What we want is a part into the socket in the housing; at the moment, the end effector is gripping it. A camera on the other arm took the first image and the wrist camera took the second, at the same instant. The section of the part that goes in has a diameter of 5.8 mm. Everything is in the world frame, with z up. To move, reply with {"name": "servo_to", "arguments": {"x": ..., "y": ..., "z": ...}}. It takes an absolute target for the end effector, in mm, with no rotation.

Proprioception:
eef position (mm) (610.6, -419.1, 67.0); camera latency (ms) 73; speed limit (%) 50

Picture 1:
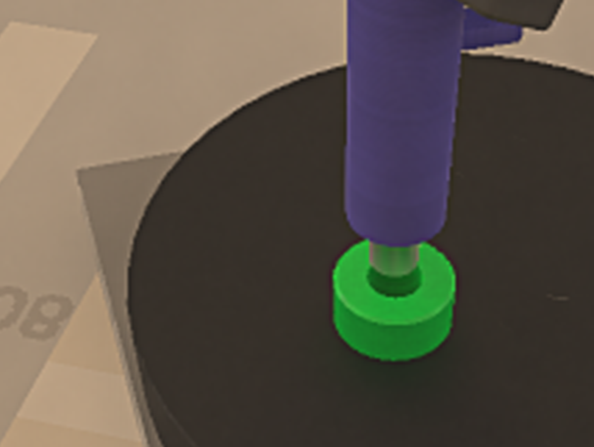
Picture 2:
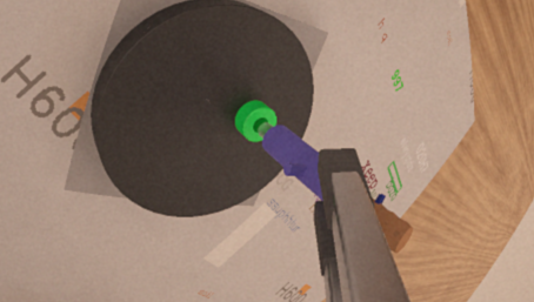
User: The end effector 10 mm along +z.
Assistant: {"name": "servo_to", "arguments": {"x": 610.6, "y": -419.1, "z": 77.0}}

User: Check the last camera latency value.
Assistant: 73 ms
